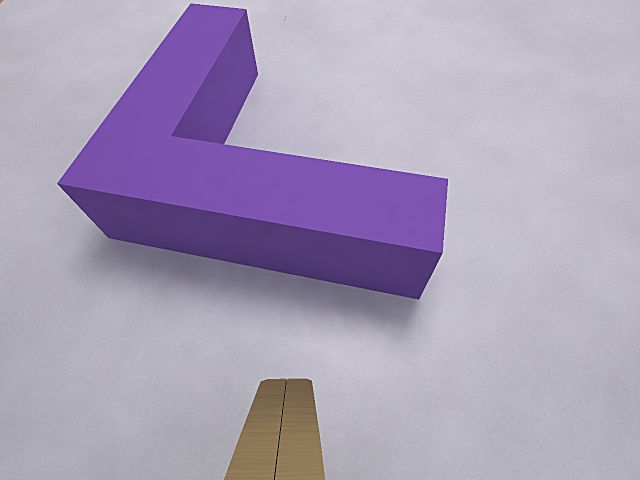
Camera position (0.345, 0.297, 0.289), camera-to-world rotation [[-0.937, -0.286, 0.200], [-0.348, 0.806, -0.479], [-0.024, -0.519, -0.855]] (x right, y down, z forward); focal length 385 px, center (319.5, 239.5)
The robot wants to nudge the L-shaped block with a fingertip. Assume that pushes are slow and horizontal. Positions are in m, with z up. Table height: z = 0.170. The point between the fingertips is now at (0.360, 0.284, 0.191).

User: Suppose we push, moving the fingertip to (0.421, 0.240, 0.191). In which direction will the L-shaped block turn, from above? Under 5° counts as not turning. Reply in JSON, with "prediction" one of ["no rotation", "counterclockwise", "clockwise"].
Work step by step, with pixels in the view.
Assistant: The push goes from (287, 389) to (171, 188).
In the view, it goes mostly up.
The center of mass is at (229, 158). Projected to the push's height, it's at (226, 148).
The push's line passes left of the center of mass.
Pushing up, left of the center of mass, turns it clockwise.
Answer: {"prediction": "clockwise"}

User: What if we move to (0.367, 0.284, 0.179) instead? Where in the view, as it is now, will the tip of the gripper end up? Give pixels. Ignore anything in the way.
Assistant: (270, 389)

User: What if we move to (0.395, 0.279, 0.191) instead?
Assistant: (176, 321)

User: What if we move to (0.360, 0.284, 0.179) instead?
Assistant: (291, 397)

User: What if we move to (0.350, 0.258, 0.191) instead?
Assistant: (362, 306)

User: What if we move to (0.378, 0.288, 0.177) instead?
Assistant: (229, 389)

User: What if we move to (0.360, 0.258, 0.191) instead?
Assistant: (325, 294)

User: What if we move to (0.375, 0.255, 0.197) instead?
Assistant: (276, 258)
